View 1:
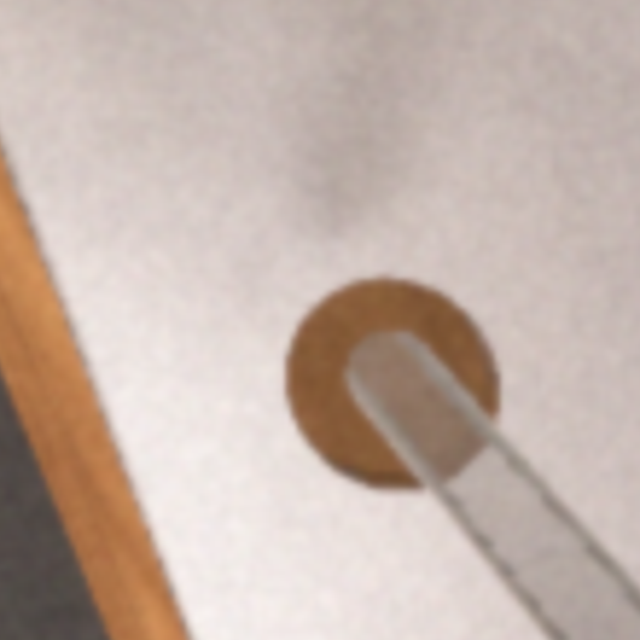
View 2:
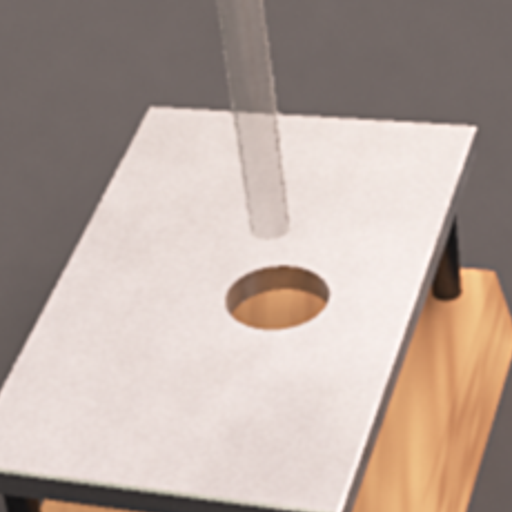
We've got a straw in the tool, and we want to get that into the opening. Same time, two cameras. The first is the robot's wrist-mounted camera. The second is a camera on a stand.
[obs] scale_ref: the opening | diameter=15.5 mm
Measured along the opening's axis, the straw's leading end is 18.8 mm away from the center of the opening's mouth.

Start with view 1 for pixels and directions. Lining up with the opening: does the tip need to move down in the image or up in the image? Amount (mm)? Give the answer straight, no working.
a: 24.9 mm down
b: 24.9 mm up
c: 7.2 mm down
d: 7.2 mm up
c
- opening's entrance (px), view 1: (395, 387)
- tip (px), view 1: (393, 376)
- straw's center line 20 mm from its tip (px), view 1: (479, 478)
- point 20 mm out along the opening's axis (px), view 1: (472, 479)
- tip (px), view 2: (270, 227)
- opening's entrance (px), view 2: (277, 297)
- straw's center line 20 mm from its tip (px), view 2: (254, 111)
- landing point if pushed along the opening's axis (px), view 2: (284, 330)
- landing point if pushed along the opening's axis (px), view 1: (323, 294)
